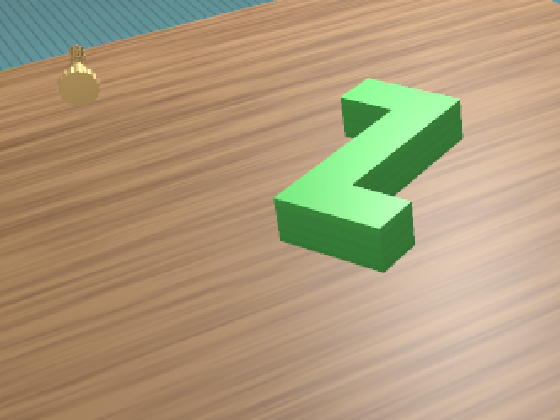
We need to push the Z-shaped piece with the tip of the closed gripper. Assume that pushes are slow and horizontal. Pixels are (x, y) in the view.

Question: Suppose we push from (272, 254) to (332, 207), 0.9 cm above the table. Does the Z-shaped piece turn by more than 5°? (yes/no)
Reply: no
